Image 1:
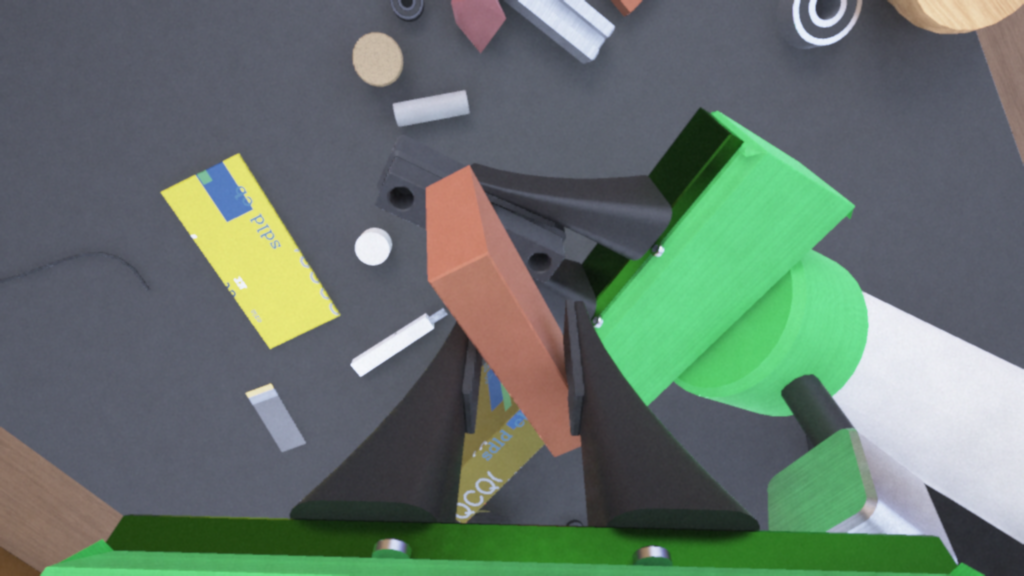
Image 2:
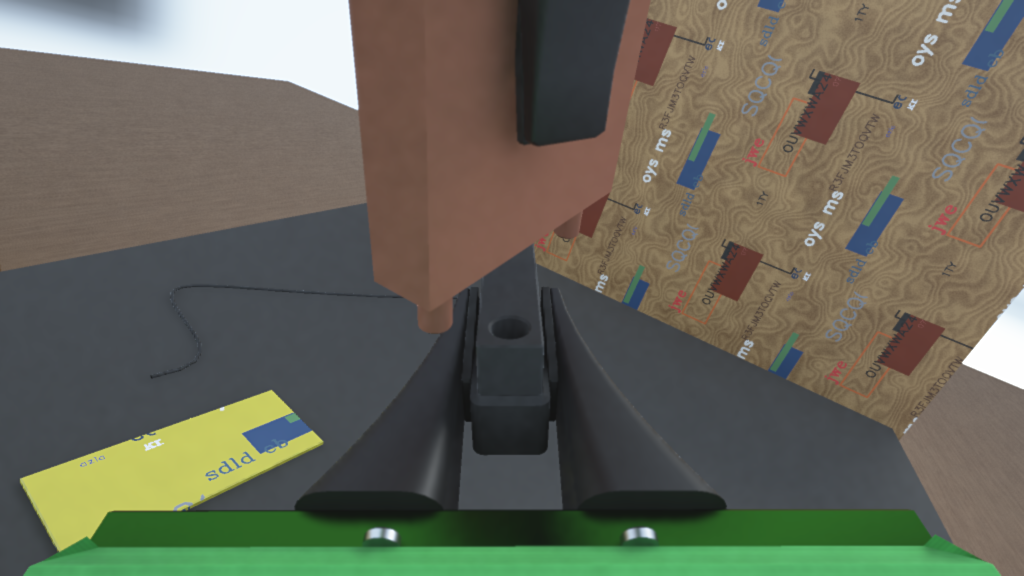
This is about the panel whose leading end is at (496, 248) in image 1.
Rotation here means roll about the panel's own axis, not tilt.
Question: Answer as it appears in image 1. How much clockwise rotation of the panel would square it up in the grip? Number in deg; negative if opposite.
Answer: 24.9
